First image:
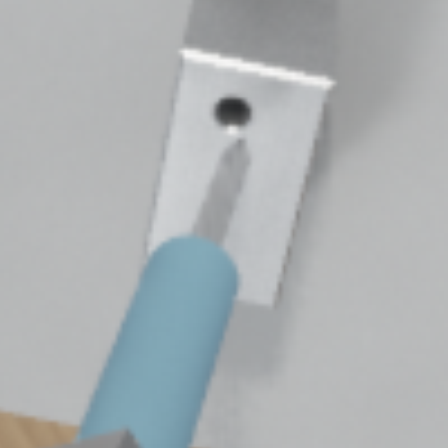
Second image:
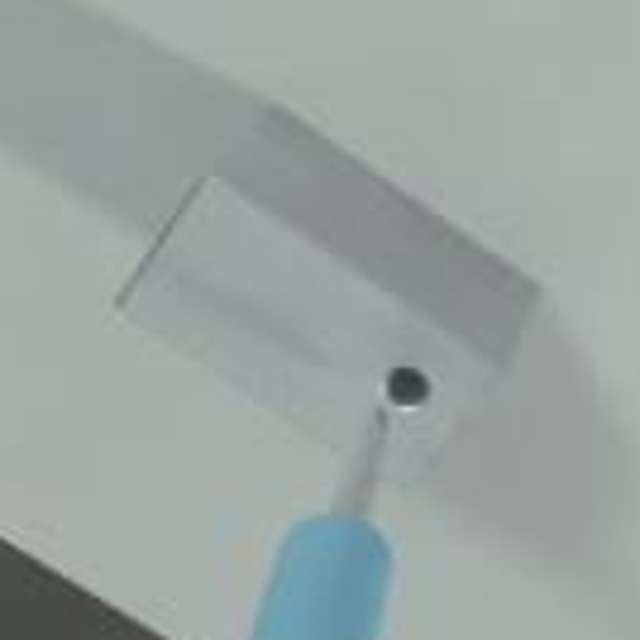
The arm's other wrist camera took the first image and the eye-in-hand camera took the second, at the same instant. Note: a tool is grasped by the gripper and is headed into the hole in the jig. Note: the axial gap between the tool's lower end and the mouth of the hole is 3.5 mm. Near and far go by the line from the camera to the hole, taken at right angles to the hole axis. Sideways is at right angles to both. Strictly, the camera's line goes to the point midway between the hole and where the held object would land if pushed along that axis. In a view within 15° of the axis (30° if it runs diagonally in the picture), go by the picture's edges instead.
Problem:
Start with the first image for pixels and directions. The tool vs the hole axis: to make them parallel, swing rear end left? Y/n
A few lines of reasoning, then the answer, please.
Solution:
Tip at (243, 138)
50 mm back along its center line: (172, 332)
If it were straight, that would be at (214, 373)
The difference has a component of 46.1 px left
At about 8.71 px/mm, that's 46.1 / 8.71 = 5.3 mm
Its rear end leans asin(5.3 / 50) = 6° that way, so its tip points right
Answer: No
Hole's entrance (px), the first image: (232, 114)
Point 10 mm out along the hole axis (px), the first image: (227, 153)
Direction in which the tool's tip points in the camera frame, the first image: [-0.02, -0.37, 0.93]
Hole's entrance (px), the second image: (405, 388)
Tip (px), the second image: (379, 406)
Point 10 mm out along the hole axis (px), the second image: (384, 426)
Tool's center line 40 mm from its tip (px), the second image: (332, 575)
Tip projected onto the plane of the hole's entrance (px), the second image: (386, 393)
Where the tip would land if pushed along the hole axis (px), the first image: (245, 125)
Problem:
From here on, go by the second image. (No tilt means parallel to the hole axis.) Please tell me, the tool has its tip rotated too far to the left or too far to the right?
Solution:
Too far to the left.
